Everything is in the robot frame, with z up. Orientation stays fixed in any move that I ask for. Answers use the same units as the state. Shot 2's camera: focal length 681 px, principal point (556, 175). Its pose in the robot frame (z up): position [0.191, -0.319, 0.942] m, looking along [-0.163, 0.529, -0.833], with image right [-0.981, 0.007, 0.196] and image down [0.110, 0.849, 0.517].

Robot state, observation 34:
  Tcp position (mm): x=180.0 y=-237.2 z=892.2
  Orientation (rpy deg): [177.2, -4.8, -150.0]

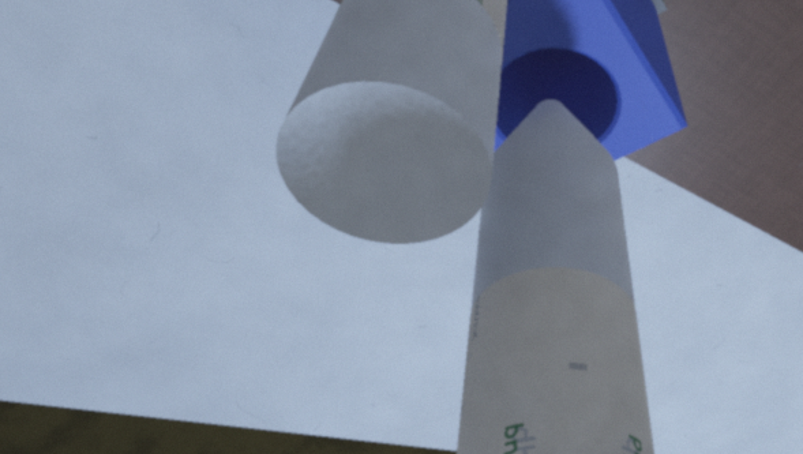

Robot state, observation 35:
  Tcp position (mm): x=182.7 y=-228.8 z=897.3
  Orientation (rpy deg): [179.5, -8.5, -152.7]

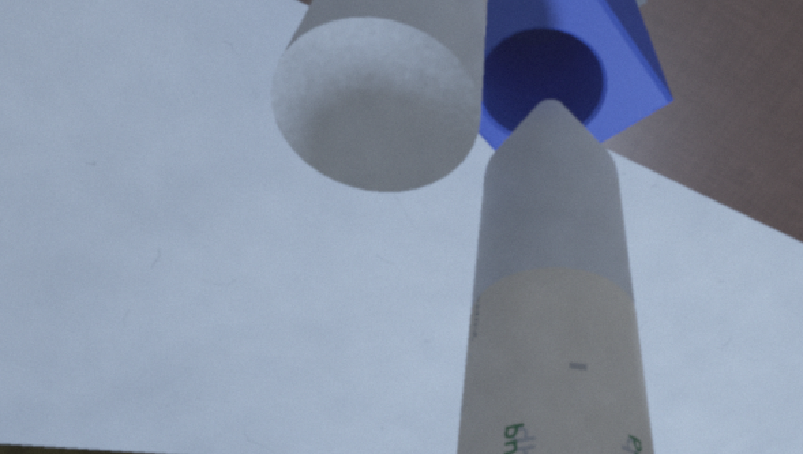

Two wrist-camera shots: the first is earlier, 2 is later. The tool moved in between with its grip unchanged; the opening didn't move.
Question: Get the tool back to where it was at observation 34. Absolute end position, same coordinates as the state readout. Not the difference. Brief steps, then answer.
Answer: Now at x=182.7 y=-228.8 z=897.3
Move by x=-2.7 y=-8.4 z=-5.1
x: 182.7 - 2.7 = 180.0
y: -228.8 - 8.4 = -237.2
z: 897.3 - 5.1 = 892.2
Final answer: x=180.0 y=-237.2 z=892.2
